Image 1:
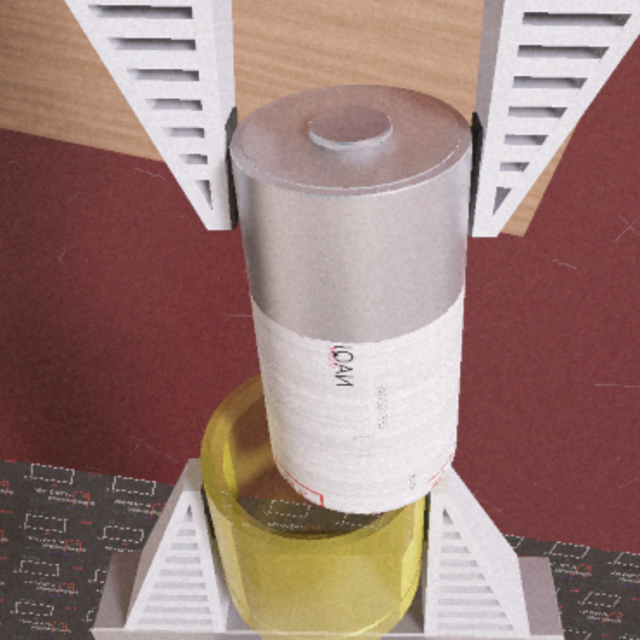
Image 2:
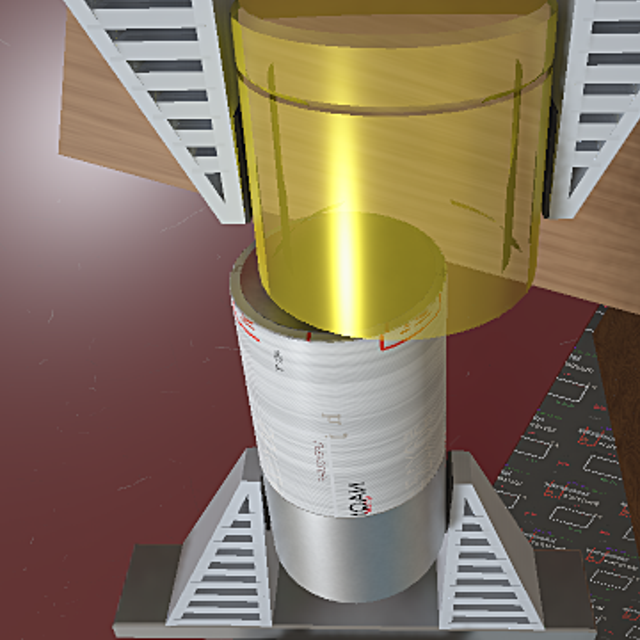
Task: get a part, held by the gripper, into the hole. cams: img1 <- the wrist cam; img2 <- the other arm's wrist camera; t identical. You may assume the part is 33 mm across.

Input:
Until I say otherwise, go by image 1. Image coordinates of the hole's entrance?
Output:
x=313, y=443
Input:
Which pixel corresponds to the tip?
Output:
x=363, y=435
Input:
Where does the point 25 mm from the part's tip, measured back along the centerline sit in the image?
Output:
x=358, y=330
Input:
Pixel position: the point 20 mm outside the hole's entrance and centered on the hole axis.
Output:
x=307, y=369
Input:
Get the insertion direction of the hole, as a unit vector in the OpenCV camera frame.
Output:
[0.04, 0.79, 0.61]
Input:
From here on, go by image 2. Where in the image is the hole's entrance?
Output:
x=397, y=256
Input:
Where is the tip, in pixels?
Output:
x=338, y=267
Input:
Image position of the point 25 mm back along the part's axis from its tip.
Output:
x=348, y=387
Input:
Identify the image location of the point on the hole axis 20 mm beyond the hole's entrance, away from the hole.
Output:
x=398, y=361
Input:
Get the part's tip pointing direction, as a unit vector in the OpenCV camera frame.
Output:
[-0.03, -0.84, -0.54]
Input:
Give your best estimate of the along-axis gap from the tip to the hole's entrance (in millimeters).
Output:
2.1 mm
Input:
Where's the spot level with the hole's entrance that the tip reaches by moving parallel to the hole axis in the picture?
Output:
x=337, y=256
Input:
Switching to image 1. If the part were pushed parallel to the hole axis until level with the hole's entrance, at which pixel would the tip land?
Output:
x=363, y=442
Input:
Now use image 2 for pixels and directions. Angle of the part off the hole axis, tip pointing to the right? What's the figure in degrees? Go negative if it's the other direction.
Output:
-1
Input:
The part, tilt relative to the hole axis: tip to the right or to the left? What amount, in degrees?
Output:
Left, 1°
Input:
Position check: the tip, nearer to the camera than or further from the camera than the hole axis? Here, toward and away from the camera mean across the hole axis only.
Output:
Further
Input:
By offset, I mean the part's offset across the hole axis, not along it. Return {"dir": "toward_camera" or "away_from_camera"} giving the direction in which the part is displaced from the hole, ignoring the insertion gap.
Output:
{"dir": "away_from_camera"}
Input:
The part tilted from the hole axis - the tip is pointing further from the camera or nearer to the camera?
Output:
Nearer
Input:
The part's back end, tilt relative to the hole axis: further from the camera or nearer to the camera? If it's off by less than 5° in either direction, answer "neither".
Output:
neither
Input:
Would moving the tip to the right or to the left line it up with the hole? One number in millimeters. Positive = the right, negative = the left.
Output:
9.0
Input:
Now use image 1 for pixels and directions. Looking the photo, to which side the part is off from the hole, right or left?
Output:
Right
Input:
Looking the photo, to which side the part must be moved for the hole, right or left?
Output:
Left
